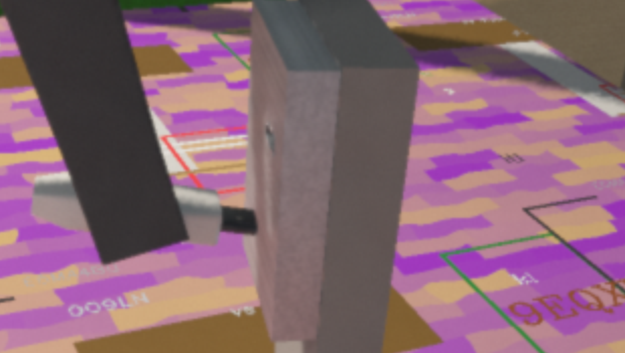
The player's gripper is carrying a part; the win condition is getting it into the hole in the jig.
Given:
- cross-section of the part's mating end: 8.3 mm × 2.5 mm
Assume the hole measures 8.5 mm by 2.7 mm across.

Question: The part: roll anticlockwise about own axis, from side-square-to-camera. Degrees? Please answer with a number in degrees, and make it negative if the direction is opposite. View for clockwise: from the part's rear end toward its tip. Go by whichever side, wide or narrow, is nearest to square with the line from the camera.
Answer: -24
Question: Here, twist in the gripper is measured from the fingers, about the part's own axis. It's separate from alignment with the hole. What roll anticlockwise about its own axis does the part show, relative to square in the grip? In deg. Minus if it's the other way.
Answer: -11
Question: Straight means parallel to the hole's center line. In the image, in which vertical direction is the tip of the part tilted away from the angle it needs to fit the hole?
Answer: Down
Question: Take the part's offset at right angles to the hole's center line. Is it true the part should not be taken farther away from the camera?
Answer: Yes
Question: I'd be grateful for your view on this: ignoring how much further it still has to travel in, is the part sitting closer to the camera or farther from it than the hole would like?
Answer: farther
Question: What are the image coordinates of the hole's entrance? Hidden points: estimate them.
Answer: [270, 137]
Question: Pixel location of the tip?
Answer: [255, 222]
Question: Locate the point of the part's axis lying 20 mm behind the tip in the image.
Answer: [144, 209]
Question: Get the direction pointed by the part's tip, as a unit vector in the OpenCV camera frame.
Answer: [0.96, 0.10, 0.27]
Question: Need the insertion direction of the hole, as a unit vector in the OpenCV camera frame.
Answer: [0.97, -0.06, 0.25]
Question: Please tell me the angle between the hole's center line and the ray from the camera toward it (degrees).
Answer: 80
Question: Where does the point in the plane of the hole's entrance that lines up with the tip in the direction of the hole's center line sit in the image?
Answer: [266, 222]
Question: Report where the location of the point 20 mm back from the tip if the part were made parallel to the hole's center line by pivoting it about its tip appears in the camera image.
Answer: [144, 226]
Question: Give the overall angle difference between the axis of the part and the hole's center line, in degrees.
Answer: 9
